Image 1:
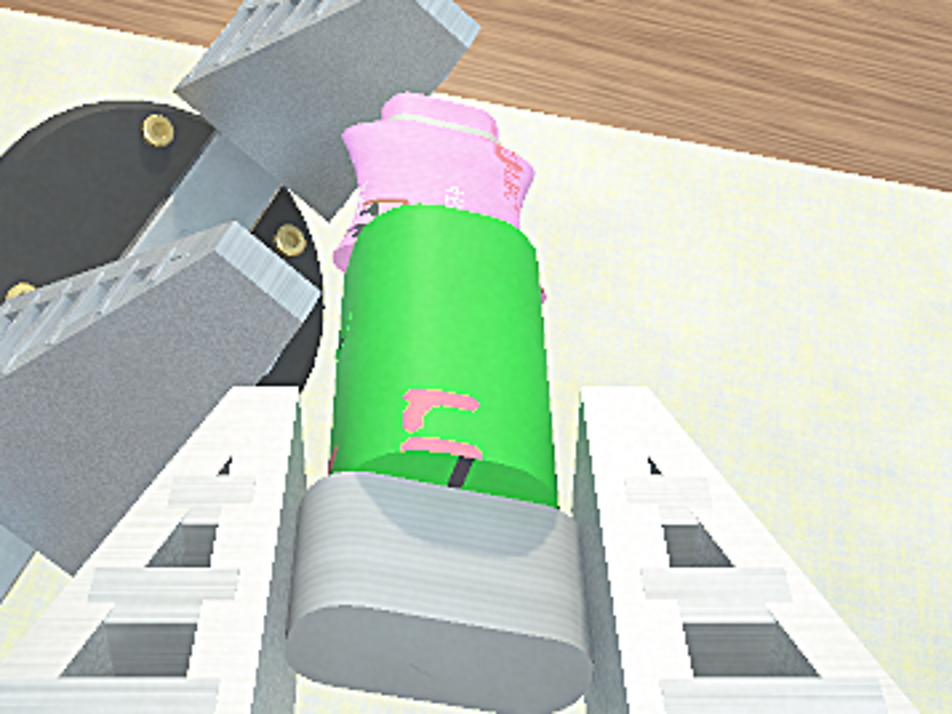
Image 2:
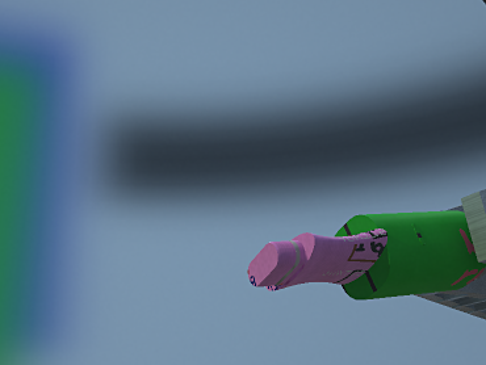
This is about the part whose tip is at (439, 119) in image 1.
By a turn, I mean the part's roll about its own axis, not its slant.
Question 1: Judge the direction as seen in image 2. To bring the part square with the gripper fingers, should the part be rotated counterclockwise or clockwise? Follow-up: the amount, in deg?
Clockwise, 16°
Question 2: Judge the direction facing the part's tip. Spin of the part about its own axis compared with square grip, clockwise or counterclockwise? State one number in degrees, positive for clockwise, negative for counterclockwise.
-16
